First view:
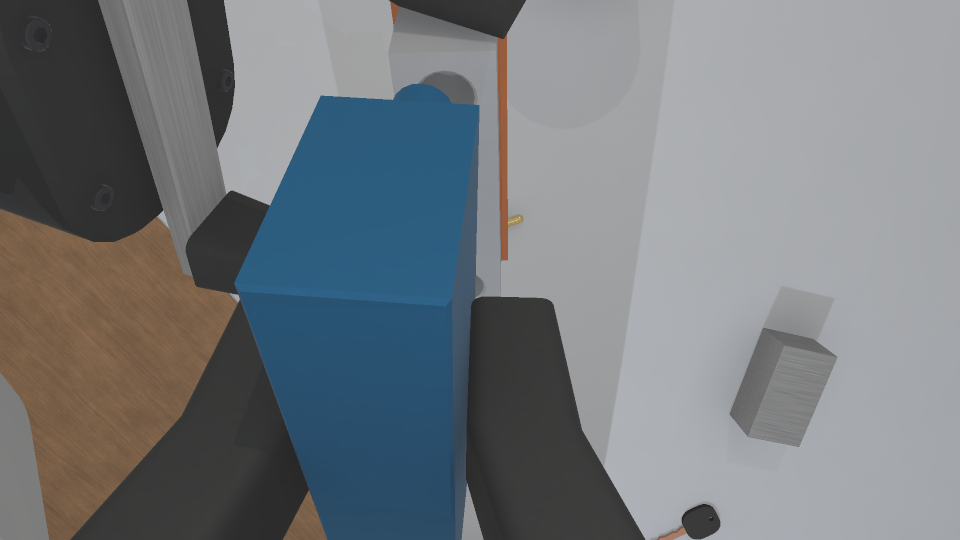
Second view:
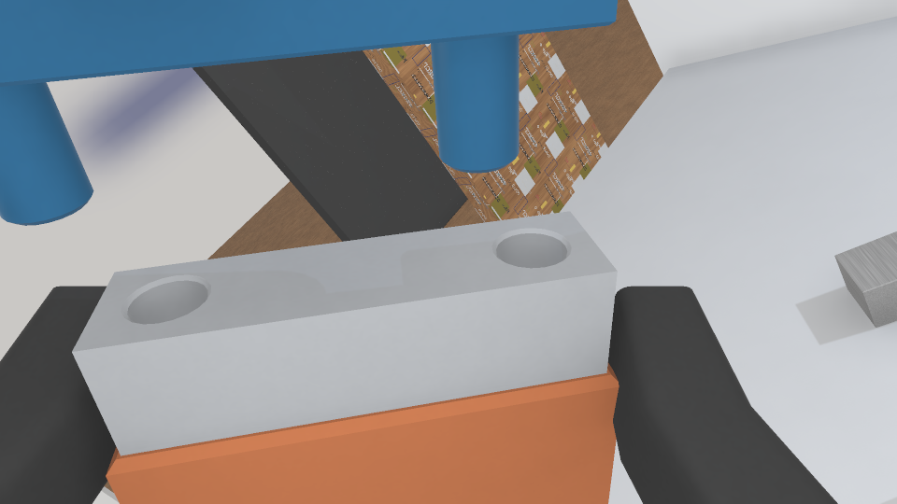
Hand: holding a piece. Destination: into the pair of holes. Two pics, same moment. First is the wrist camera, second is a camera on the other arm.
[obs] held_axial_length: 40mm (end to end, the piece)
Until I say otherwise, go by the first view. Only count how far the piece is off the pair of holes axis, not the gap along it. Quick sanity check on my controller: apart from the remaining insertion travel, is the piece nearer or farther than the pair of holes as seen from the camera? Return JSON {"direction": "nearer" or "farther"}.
{"direction": "nearer"}

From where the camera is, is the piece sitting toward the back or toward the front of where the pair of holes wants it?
front

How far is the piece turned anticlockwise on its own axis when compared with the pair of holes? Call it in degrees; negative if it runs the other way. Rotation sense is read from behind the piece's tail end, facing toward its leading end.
-3

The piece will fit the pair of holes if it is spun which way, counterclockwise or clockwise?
counterclockwise

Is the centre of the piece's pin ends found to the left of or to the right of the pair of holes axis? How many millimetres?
3.6 mm left

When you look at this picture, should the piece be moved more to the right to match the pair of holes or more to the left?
right

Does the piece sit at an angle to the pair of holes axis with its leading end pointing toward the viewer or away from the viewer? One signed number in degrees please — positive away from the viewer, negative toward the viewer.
1
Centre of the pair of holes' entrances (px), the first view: (454, 206)
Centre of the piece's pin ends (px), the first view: (429, 231)
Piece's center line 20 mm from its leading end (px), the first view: (408, 339)
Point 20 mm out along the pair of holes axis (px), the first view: (448, 297)
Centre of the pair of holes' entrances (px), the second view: (356, 271)
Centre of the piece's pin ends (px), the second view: (270, 181)
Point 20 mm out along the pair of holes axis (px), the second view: (329, 97)
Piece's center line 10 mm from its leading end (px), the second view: (244, 80)
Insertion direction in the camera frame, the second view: [0.05, 0.86, 0.51]
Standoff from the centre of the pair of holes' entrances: 13.2 mm
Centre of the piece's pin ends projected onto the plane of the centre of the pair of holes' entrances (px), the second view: (294, 293)
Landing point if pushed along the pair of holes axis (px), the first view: (435, 174)
